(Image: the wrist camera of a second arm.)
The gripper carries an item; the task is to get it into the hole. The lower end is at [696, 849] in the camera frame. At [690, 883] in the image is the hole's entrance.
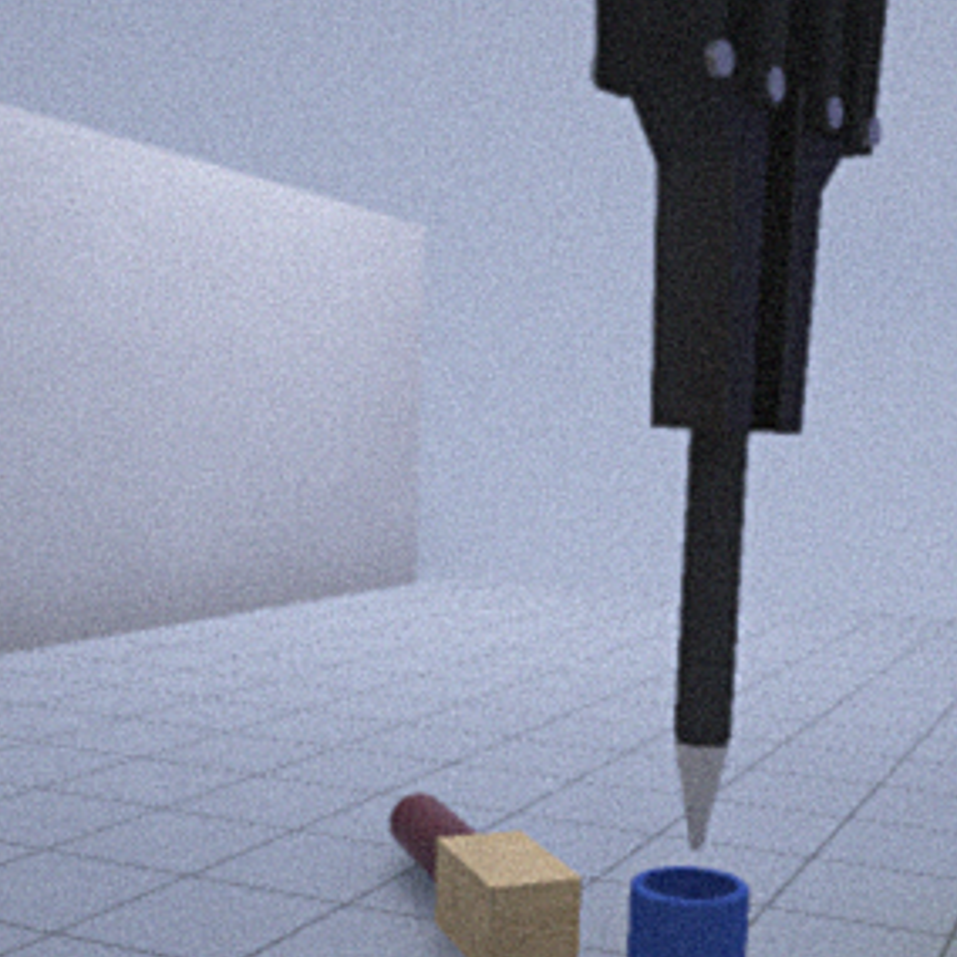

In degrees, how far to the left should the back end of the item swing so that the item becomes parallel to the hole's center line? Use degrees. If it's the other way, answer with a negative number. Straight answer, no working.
0
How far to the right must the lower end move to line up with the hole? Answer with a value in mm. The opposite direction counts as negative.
-1
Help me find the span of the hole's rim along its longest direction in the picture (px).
95 px
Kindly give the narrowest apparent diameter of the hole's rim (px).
30 px
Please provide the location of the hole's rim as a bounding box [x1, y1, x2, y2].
[642, 869, 737, 899]
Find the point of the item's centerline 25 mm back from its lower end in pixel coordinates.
[704, 698]
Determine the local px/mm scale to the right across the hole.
6.2
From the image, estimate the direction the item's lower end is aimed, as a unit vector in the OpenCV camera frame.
[-0.05, 0.99, 0.14]
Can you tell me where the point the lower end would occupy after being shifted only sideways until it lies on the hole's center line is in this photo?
[691, 851]
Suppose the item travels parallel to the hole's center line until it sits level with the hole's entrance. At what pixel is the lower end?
[694, 881]
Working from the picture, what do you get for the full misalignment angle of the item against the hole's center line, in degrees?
0°
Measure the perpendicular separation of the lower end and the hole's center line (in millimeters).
1 mm
